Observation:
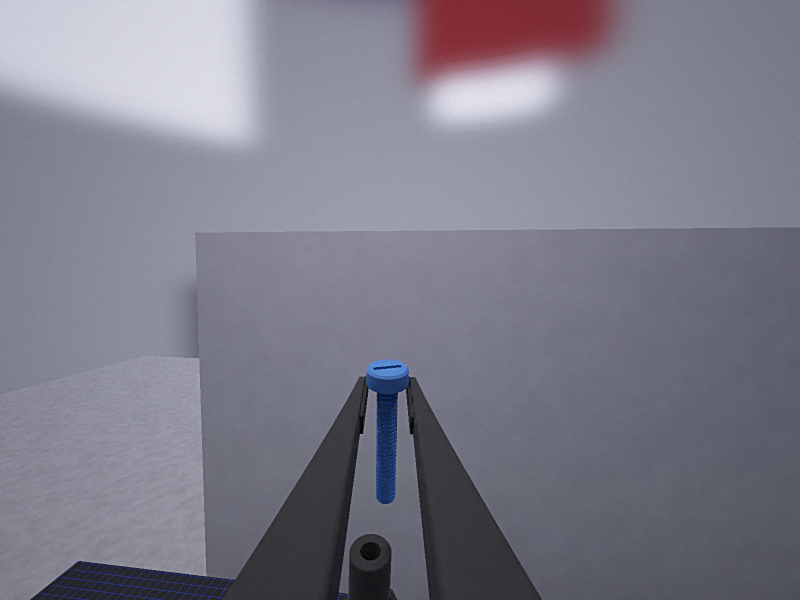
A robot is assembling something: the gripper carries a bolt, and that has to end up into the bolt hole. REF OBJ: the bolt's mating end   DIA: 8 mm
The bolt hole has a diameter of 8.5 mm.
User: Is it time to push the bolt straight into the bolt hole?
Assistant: Not yet. Swing the bolt's tail end 6° to the far side, pivoting on its tip. Shift the bolt 5.3 mm left. Then slide it straight in.
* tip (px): (385, 496)
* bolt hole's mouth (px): (370, 550)
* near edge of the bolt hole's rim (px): (370, 560)
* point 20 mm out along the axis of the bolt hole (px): (371, 507)
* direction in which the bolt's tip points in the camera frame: [-0.02, 0.97, 0.24]
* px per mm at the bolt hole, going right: 2.4
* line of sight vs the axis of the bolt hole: 44°
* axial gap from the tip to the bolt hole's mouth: 24.9 mm
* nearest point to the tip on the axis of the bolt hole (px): (372, 496)
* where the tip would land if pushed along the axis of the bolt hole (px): (383, 551)
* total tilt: 6°
